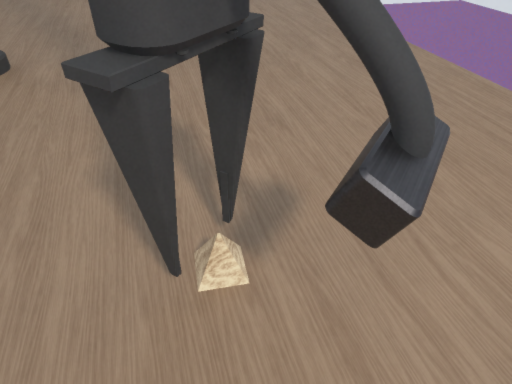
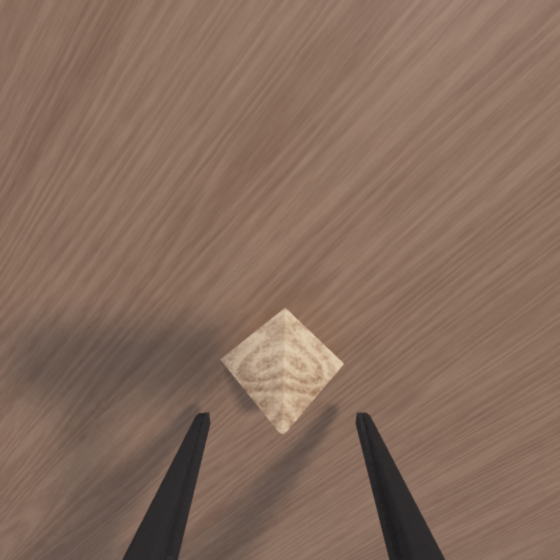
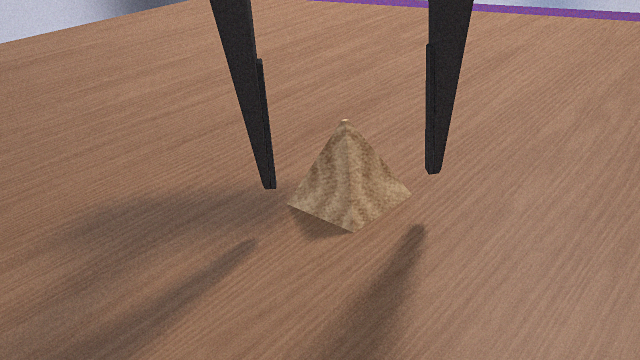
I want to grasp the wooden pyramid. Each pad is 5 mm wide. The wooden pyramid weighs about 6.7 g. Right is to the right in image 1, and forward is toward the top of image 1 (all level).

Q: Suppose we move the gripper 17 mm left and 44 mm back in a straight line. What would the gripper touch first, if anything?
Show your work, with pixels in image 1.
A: Path of the gripper's tip: (203, 245) to (163, 304)
Height above the table: 14 mm to 14 mm
After 21 mm, a finger hits the wooden pyramid at (215, 243).
Answer: The wooden pyramid
